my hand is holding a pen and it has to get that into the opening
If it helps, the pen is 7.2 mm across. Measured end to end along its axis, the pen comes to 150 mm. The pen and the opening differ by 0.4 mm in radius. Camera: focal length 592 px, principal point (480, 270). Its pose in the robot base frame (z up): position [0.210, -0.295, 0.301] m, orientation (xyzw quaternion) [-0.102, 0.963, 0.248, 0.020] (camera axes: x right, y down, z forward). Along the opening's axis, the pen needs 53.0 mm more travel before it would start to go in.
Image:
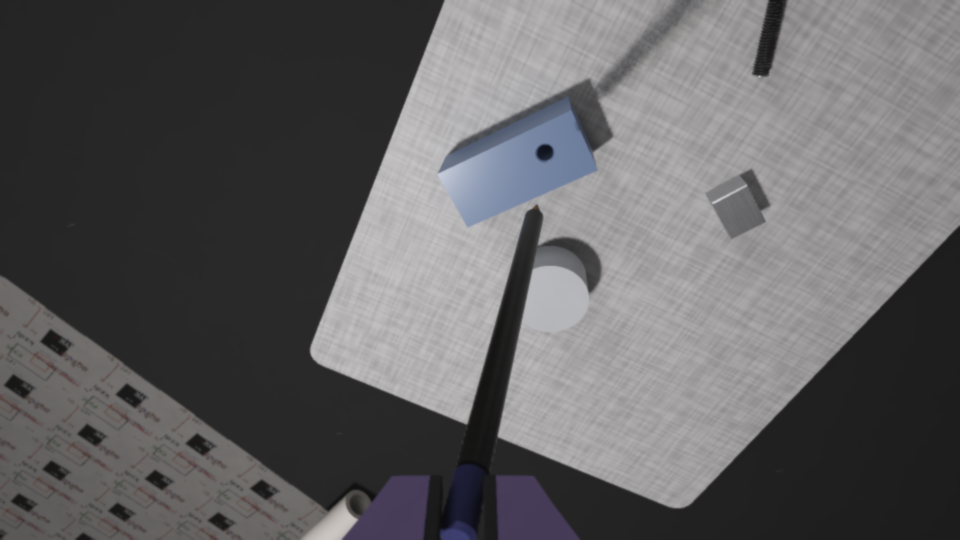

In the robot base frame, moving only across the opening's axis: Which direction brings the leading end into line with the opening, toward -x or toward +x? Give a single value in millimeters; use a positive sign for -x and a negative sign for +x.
2

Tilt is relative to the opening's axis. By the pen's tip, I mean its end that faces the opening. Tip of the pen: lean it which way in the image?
Left

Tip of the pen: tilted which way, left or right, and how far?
5° to the right

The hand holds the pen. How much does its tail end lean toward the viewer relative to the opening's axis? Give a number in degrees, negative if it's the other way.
-2

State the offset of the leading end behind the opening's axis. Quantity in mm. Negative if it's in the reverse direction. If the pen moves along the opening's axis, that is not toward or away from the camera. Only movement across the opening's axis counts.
5

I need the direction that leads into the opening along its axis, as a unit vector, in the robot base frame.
[0.00, 0.00, -1.00]

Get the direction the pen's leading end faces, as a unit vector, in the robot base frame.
[-0.08, -0.05, -1.00]

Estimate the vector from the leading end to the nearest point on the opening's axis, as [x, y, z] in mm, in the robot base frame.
[-2.4, -5.5, 0.0]
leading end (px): (537, 205)
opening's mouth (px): (545, 153)
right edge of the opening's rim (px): (553, 152)
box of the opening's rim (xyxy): [536, 144, 553, 161]
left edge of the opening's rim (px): (536, 153)
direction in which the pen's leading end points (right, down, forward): [0.18, -0.50, 0.85]
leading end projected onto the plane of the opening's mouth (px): (537, 163)
